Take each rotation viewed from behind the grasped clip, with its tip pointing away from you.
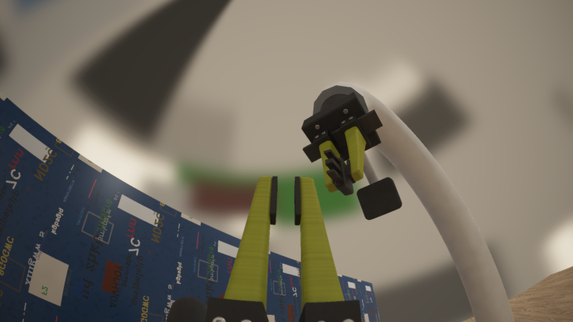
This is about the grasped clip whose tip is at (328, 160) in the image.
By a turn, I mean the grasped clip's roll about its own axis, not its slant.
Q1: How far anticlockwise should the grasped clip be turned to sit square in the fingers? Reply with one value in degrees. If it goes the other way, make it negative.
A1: -8.0
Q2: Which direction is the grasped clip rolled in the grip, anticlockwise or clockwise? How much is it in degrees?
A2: Anticlockwise, 8.0 deg
